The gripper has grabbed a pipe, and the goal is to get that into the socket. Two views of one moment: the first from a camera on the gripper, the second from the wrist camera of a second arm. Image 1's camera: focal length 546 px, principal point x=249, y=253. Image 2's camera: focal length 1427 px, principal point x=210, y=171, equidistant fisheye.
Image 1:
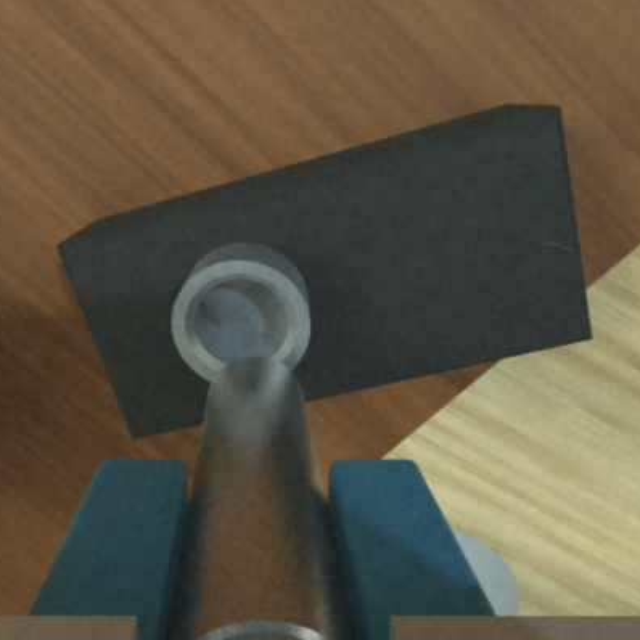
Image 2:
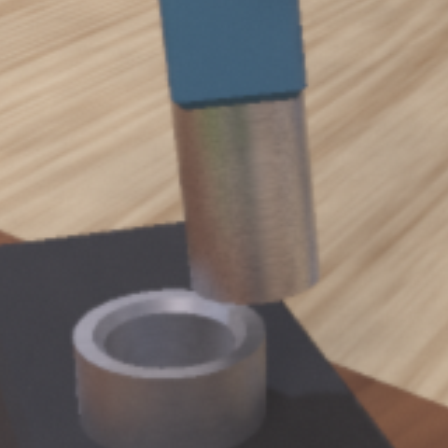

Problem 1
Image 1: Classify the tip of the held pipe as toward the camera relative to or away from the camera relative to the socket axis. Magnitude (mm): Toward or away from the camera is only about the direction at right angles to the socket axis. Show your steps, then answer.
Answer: Image 1: tip at x=255, y=401, socket at x=240, y=326
Image 2: tip at x=256, y=279, socket at x=169, y=331
Let g be the gap along the axis, d the offset away from image 1's camera, and s the offset to the right in image 1
s ≈ 4.8 mm
In image 1 it looks 12.9 mm out along the axis: 0.41 g + 0.91 d - 0.05 s = 12.9
In image 2 it looks 6.7 mm out along the axis: 0.89 g - 0.08 d + 0.45 s = 6.7
Solving: g = 6.1 mm, d = 11.7 mm
Answer: Away, 11.7 mm

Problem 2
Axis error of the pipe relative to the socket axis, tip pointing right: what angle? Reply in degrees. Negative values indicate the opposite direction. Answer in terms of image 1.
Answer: -3

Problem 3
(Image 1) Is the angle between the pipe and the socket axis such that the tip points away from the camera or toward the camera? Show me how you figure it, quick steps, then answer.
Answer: Tip at x=255, y=401
30 mm back along its center line: x=257, y=507
If it were straight, that would be at x=242, y=524
The difference has a component of 17.8 px toward the camera
At about 6.31 px/mm, that's 17.8 / 6.31 = 2.8 mm
Its back end leans asin(2.8 / 30) = 5° that way, so its tip points away from the camera
Answer: Away

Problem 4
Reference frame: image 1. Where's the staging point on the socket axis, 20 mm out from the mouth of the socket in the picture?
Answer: x=229, y=379

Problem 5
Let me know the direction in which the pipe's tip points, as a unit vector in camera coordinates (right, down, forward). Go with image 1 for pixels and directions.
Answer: [0.00, -0.19, 0.98]

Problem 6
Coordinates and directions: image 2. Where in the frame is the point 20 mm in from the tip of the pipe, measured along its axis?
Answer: x=241, y=139

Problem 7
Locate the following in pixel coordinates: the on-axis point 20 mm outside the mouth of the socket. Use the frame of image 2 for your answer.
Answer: x=164, y=196

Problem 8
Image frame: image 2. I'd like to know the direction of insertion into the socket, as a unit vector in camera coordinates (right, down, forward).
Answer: [0.02, 0.93, 0.36]

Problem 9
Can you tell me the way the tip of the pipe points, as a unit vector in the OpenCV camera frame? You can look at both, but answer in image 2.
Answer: [0.11, 0.95, 0.29]

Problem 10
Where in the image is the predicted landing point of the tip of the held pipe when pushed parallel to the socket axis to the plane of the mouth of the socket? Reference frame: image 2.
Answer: x=257, y=319

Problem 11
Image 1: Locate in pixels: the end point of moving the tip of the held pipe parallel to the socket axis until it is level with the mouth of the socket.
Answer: x=257, y=384
